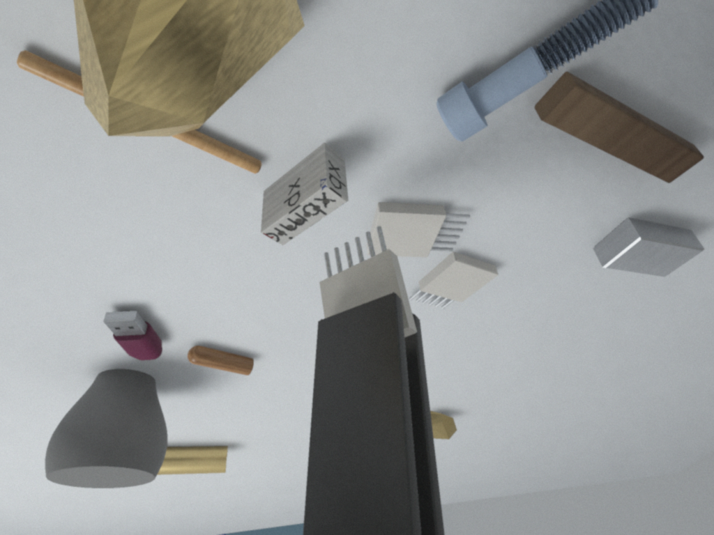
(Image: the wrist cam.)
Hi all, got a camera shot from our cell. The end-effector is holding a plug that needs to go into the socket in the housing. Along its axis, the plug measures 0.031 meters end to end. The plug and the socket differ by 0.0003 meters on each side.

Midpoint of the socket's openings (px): (303, 218)
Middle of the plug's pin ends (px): (351, 240)
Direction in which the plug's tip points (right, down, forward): [-0.17, -0.84, 0.51]
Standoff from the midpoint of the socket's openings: 4 mm
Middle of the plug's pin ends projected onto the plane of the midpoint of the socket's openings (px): (350, 230)
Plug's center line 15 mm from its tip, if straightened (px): (356, 285)
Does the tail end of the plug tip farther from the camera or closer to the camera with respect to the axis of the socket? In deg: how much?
Farther, 5 deg
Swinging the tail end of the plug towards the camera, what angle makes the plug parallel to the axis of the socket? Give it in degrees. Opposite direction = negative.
5
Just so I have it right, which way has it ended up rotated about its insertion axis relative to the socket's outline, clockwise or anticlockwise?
Clockwise
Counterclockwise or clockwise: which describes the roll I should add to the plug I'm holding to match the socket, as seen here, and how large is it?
Counterclockwise, 9°.
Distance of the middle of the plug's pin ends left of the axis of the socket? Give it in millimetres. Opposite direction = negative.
-13
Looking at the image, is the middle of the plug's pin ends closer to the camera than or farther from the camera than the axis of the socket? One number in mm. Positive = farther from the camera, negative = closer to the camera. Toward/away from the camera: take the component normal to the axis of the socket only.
6
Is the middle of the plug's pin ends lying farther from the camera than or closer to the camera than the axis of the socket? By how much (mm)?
Farther, 6 mm
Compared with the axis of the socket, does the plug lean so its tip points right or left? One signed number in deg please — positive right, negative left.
-5
